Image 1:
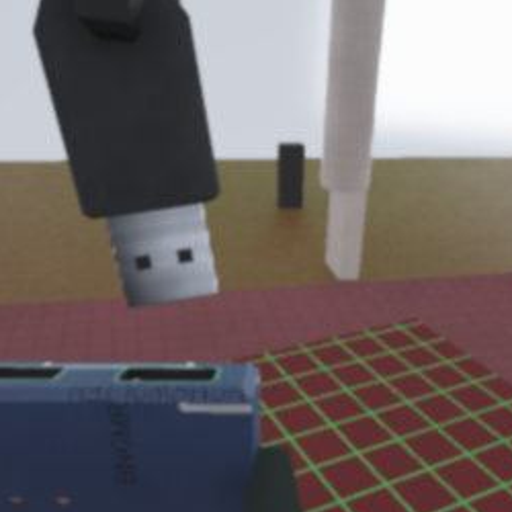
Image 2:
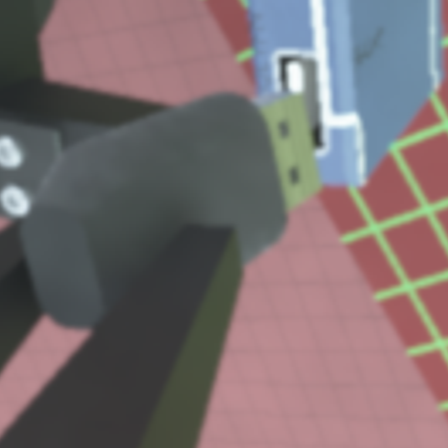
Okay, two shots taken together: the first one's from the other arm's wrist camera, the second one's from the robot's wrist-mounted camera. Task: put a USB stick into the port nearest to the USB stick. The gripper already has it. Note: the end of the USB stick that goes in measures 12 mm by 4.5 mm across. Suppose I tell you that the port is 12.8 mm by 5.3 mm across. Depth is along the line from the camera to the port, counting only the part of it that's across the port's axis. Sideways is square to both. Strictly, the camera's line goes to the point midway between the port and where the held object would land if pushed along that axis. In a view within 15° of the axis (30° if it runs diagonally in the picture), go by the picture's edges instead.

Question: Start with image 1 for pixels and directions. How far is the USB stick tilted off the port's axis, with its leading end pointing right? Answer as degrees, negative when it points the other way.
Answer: 8
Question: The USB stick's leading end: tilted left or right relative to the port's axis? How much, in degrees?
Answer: 8 degrees right
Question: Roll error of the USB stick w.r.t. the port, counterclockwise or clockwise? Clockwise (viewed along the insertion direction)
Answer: Counterclockwise
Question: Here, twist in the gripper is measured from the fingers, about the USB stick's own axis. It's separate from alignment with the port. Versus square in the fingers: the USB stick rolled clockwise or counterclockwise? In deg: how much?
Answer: 10 degrees counterclockwise
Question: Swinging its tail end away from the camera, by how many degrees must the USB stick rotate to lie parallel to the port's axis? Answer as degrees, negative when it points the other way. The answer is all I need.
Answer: 3
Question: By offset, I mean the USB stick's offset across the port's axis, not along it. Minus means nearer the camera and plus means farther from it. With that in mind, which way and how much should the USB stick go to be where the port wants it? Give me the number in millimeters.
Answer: -3.0 mm
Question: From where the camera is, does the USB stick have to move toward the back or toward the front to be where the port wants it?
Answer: front
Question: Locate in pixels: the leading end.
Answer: (174, 297)
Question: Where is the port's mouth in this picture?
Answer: (168, 374)
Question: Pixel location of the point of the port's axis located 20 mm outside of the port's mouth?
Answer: (157, 222)
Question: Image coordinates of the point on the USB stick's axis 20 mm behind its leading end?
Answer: (138, 138)
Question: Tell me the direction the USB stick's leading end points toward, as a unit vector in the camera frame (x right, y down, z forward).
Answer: [0.12, 0.90, 0.42]
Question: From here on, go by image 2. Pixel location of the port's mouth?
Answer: (301, 103)
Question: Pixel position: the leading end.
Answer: (295, 140)
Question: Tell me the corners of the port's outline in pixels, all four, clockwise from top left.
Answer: (276, 53), (317, 55), (325, 151), (286, 148)
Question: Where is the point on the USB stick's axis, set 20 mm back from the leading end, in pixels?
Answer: (194, 195)
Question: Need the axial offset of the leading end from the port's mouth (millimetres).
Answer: 9.9
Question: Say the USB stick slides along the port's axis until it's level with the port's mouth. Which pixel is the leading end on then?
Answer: (326, 109)
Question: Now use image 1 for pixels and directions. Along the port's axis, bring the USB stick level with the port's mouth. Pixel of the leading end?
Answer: (178, 366)
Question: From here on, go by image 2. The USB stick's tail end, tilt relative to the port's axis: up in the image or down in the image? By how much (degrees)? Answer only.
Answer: 9 degrees up
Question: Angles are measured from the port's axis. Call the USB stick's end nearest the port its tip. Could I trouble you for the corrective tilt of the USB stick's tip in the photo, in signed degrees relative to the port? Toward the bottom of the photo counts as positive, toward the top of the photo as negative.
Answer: -9°
